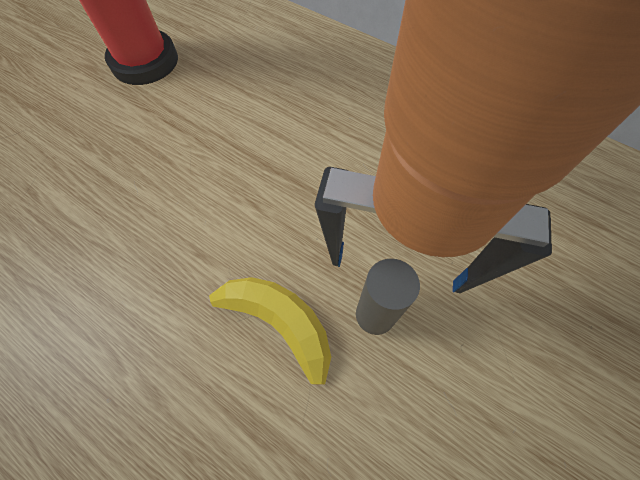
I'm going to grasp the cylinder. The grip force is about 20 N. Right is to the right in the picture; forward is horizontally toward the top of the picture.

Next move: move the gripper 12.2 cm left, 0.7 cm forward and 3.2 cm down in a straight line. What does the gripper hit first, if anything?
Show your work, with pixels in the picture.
Path of the gripper's tip: [395, 273] to [253, 278]
Height above the table: 6.1 cm to 2.9 cm
After 3.7 cm, a finger hits the cylinder at [404, 292].
Answer: The cylinder
